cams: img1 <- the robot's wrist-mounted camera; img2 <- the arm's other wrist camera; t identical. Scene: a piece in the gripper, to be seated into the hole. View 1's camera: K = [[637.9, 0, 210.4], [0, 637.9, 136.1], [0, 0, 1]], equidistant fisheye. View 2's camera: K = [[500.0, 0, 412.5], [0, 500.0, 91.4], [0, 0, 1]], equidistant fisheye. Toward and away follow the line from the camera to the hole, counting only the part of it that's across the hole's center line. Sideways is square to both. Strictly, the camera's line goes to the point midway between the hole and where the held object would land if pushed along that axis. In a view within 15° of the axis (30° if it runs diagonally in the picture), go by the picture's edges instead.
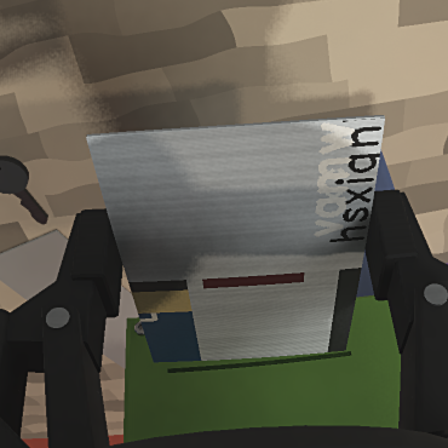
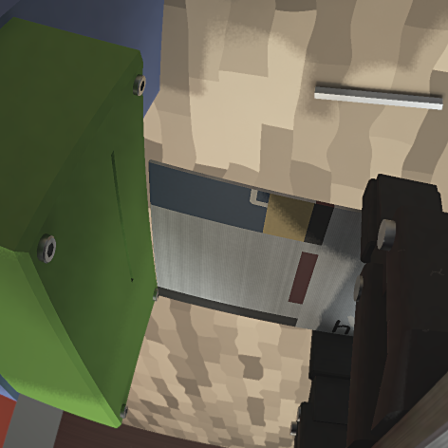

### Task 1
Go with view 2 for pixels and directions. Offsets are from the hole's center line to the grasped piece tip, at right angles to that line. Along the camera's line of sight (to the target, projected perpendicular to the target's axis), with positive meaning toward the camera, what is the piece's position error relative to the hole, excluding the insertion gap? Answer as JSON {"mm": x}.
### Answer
{"mm": 3.8}

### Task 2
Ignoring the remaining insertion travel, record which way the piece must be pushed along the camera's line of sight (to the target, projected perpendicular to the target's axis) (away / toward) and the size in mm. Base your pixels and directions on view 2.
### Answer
Away, 3.8 mm

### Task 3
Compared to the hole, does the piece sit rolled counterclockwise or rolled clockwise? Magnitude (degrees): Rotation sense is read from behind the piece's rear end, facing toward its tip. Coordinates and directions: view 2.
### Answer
2° clockwise

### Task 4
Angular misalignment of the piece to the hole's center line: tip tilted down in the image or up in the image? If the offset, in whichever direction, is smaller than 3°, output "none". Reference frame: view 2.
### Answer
none
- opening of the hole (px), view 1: (259, 363)
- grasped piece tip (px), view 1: (249, 357)
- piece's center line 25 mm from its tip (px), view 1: (247, 310)
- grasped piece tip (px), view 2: (153, 238)
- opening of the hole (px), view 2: (122, 227)
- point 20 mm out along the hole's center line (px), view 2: (195, 247)
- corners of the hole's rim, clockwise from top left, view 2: (114, 152), (133, 277), (131, 281), (111, 157)
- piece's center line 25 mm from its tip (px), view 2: (250, 263)
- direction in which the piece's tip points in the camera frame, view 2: [-0.95, -0.24, -0.22]
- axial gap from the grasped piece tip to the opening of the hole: 9.5 mm
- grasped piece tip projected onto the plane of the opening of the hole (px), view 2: (118, 228)
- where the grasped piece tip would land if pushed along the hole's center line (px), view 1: (250, 372)
